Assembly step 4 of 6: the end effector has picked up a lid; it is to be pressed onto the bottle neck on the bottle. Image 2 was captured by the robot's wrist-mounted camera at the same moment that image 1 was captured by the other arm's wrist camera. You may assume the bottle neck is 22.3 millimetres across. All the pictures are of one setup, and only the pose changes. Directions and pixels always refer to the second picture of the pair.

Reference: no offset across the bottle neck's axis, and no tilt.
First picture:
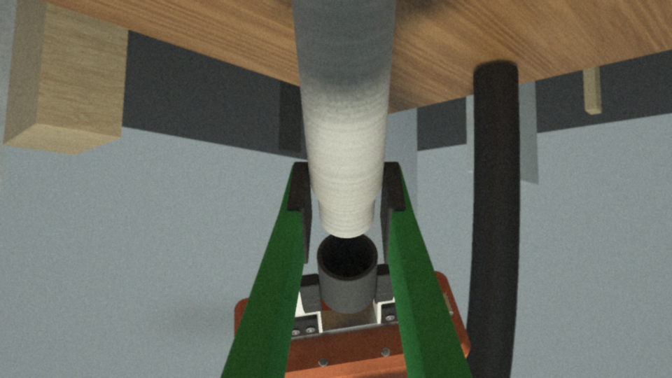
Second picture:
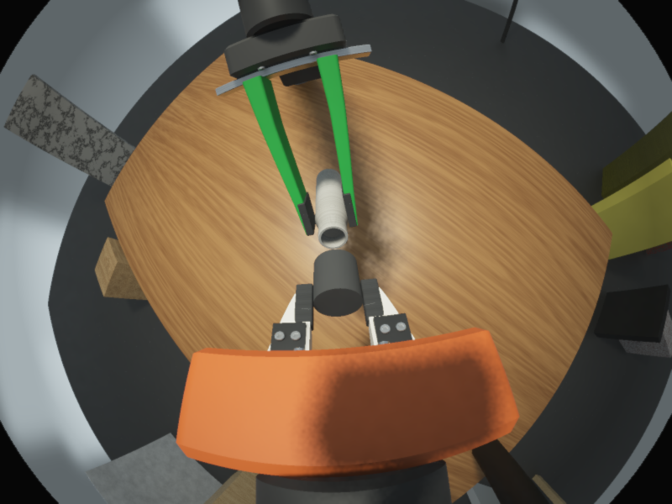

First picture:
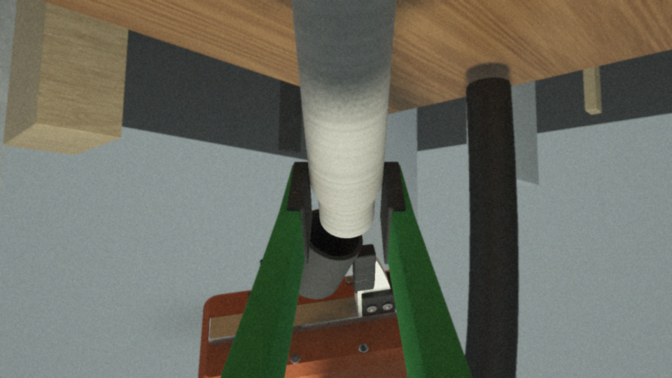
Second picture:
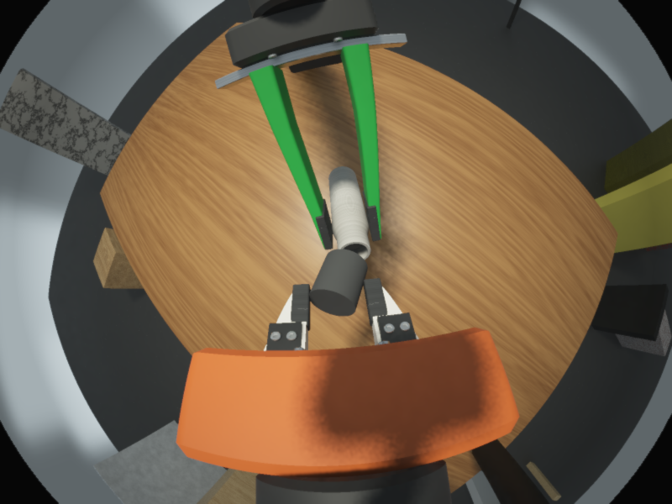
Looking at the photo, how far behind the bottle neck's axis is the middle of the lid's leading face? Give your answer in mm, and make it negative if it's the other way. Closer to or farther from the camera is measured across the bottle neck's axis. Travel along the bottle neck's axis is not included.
-1.0
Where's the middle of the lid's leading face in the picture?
(346, 264)
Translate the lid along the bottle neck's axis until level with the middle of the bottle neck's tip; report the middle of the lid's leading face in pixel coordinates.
(345, 253)
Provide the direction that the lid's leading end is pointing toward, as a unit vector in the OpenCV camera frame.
[0.30, -0.70, 0.65]
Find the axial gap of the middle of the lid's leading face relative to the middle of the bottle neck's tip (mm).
9.3 mm
